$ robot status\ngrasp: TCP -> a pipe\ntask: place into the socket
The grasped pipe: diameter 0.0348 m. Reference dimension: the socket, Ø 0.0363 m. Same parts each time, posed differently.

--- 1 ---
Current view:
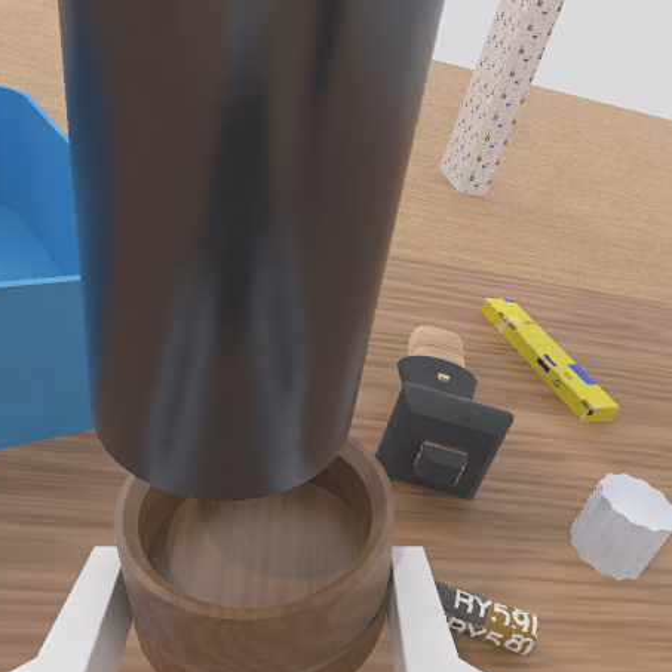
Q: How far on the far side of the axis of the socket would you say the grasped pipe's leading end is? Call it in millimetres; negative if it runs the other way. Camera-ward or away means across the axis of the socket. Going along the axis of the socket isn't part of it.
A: -2
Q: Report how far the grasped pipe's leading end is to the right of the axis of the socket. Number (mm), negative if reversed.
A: -3
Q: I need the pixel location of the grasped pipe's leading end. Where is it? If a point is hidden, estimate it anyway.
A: [224, 400]
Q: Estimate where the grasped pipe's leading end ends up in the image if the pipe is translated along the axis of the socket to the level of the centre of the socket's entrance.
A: [234, 510]
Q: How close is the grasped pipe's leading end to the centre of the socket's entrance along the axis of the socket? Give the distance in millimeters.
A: 21 mm

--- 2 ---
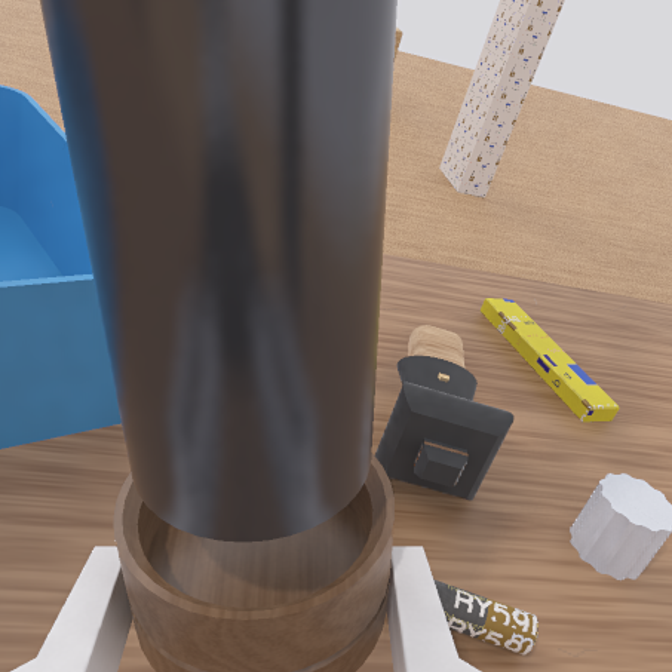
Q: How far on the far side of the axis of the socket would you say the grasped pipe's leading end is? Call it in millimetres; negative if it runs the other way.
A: 0
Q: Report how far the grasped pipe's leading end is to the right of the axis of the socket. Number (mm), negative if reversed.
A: 0
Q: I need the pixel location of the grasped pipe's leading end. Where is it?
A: [252, 449]
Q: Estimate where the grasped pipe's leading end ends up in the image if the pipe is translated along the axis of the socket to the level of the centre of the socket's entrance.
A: [255, 499]
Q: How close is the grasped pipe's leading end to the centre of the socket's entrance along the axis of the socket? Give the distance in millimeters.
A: 10 mm
